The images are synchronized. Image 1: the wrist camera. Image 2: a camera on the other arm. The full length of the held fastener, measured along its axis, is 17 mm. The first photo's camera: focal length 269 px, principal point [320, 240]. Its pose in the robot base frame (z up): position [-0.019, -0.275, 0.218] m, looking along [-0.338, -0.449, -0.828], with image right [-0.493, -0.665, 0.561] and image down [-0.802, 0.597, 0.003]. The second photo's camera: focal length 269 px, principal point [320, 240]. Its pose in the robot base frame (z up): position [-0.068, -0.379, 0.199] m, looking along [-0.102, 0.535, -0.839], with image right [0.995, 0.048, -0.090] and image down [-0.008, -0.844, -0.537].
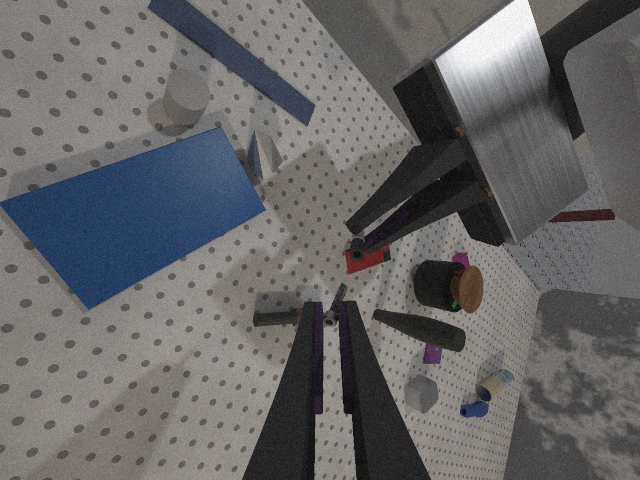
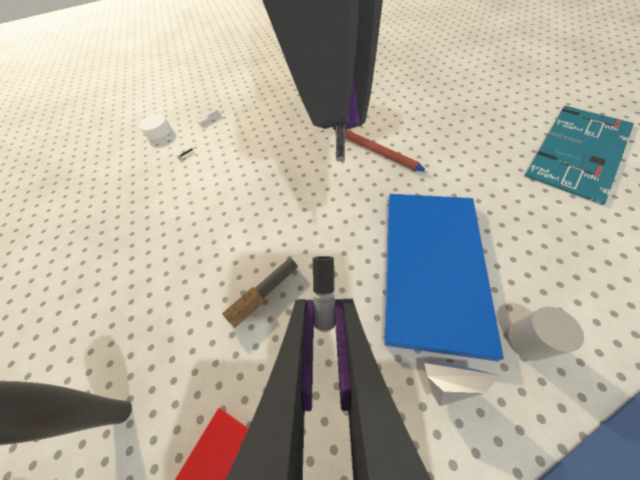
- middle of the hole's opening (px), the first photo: [357, 254]
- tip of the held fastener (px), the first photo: [343, 286]
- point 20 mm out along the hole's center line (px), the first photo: [356, 280]
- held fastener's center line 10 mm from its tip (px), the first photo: [335, 306]
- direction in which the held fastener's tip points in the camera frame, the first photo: [0.34, -0.53, 0.78]
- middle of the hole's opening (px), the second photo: [323, 257]
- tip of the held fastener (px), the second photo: [340, 159]
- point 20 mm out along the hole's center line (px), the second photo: [321, 194]
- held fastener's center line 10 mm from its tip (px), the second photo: [340, 128]
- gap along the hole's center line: 30.2 mm
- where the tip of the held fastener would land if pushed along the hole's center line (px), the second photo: [341, 256]
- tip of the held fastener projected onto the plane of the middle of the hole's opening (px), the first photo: [348, 246]
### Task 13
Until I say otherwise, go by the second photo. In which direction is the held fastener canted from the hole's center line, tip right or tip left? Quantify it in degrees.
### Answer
left, 1 degree
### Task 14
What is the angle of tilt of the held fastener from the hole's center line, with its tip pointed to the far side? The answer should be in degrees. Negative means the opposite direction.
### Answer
-14
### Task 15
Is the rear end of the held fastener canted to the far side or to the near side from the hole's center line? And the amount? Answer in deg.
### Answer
far side, 14 degrees
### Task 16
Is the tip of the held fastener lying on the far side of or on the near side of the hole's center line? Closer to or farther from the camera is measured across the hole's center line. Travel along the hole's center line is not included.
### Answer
far side
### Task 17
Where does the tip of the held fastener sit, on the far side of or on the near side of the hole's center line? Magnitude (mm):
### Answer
far side, 1.4 mm
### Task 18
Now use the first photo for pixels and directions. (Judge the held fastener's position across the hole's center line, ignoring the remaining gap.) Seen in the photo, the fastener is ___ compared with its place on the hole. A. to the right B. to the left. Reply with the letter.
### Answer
B
